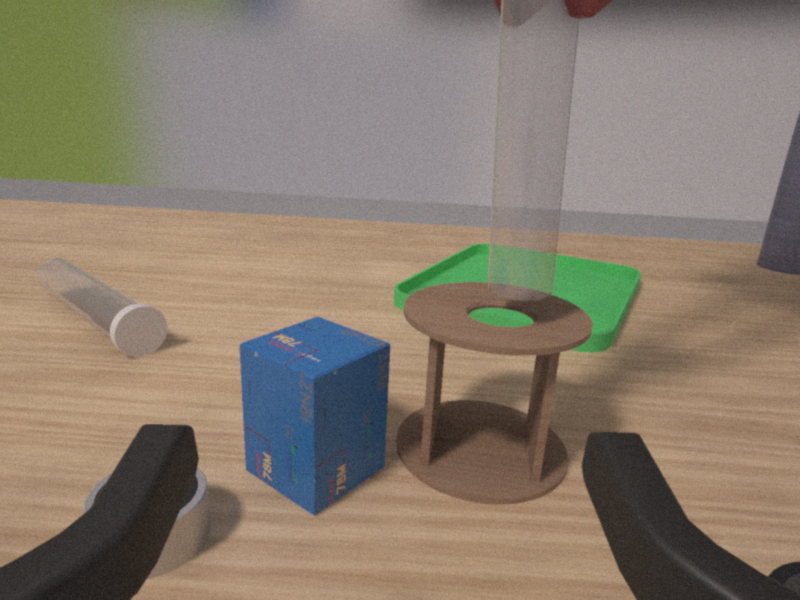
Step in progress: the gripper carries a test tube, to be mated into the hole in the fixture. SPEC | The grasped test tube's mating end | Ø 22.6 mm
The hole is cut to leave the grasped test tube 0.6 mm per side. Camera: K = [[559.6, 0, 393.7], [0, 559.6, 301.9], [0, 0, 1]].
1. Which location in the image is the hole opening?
[501, 313]

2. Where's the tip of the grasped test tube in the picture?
[519, 290]

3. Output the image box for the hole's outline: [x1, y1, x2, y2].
[468, 302, 534, 325]

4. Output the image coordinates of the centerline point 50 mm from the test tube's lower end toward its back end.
[530, 145]

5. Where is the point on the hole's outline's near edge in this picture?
[499, 325]

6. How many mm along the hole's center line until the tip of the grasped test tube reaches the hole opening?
10.2 mm

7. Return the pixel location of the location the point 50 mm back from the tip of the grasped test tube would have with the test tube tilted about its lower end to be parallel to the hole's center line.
[538, 144]

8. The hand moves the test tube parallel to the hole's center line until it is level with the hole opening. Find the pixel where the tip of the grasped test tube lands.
[516, 316]

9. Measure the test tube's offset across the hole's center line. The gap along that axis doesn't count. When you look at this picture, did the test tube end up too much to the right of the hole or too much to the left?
right

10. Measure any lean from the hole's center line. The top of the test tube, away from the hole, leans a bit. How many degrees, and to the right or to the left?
3° to the left

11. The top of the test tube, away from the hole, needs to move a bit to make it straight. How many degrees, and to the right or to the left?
3° to the right

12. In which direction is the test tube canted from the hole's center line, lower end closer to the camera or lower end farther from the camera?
farther

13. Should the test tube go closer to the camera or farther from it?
Farther

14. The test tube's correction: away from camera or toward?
Away from the camera.
